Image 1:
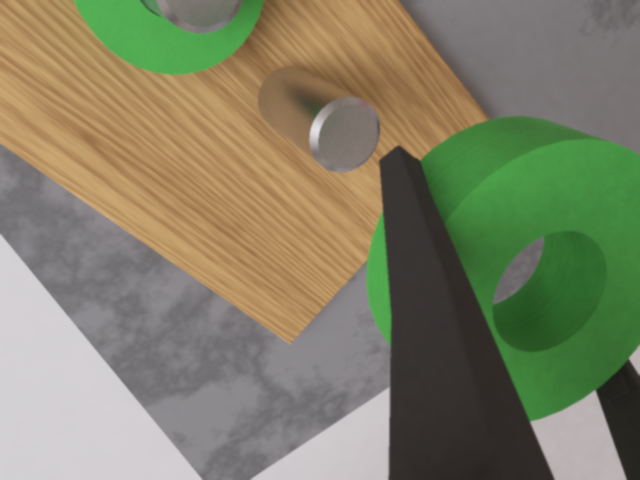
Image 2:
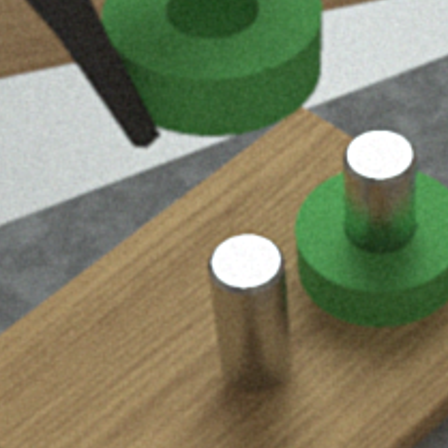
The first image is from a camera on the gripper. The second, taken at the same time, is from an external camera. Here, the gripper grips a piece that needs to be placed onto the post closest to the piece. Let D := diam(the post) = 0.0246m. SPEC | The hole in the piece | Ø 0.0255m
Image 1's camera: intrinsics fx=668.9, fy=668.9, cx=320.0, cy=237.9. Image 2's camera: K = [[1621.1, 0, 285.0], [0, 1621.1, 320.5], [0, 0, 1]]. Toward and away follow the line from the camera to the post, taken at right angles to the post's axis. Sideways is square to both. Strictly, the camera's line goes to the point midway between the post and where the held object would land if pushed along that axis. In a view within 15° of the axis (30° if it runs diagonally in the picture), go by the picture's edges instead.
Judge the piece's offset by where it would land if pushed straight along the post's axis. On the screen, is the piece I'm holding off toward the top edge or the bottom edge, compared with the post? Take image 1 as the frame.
bottom
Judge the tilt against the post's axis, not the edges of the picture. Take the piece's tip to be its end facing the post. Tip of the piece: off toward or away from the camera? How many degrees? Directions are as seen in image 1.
Away, 5°
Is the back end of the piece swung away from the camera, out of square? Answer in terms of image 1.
No
